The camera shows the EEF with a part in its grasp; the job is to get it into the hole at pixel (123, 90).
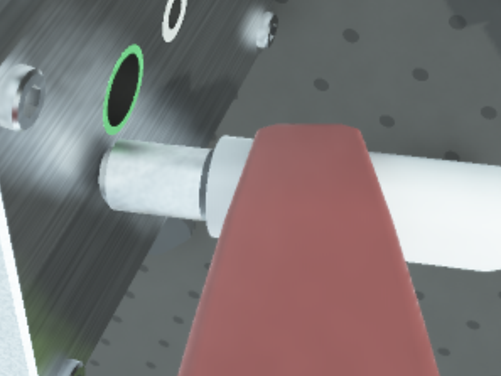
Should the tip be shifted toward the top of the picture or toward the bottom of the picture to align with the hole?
Up

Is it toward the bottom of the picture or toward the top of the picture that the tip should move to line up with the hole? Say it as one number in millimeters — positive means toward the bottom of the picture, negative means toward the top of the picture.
-10

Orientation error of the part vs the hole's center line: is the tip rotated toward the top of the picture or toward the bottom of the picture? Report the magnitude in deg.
Down, 10 degrees

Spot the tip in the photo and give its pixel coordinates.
[108, 173]

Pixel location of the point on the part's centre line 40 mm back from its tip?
[437, 212]

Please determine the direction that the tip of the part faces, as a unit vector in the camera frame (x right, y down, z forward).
[-0.98, -0.12, 0.16]

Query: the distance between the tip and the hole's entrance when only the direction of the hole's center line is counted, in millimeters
1 mm
